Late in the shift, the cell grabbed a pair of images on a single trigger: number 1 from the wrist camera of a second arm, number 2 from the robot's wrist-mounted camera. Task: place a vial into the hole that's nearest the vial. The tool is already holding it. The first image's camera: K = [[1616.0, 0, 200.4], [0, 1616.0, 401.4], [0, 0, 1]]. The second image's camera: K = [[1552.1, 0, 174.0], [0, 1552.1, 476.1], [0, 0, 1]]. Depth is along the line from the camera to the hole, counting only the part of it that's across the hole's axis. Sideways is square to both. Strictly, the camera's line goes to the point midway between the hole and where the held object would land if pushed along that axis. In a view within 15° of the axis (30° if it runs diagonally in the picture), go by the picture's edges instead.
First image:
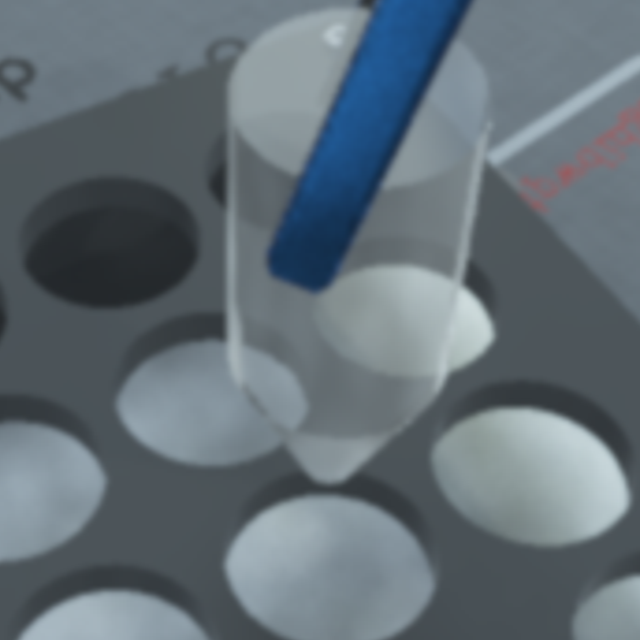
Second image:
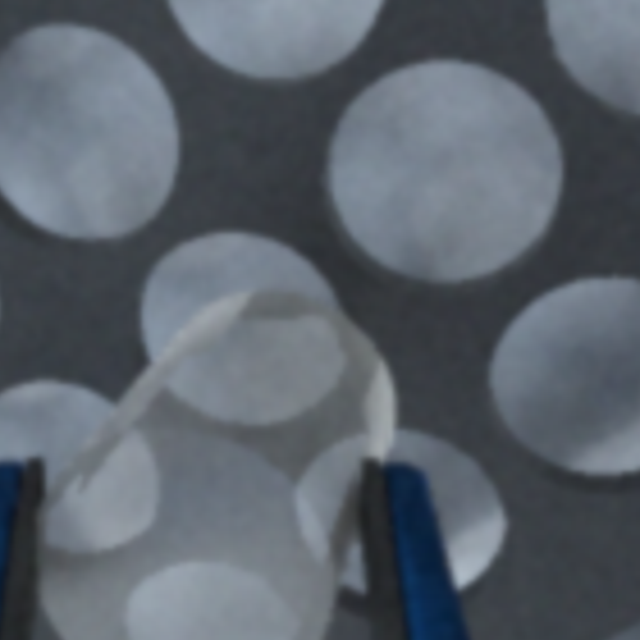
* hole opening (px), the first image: x=331, y=554
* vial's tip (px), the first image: x=328, y=462
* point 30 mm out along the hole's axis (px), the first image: x=348, y=410
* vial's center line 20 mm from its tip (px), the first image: x=336, y=366
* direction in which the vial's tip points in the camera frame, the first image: [0.02, 0.60, 0.80]
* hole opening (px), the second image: x=236, y=341
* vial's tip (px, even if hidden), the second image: x=310, y=342
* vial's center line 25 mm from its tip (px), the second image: x=269, y=414
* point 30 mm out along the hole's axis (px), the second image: x=183, y=428
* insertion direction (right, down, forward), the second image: [0.22, -0.39, 0.89]
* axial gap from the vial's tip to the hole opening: 6 mm
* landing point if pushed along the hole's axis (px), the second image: x=317, y=327
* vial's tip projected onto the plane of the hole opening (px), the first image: x=325, y=488
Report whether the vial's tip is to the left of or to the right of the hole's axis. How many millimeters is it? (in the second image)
8 mm right
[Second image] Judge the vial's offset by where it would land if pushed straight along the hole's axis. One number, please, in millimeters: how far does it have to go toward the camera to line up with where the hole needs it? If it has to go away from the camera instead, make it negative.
-7 mm
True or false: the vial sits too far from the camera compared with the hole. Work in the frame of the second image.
False
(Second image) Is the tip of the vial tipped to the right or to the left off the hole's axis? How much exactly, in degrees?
2° right
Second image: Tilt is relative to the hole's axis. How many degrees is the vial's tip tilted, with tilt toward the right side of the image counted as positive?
2°
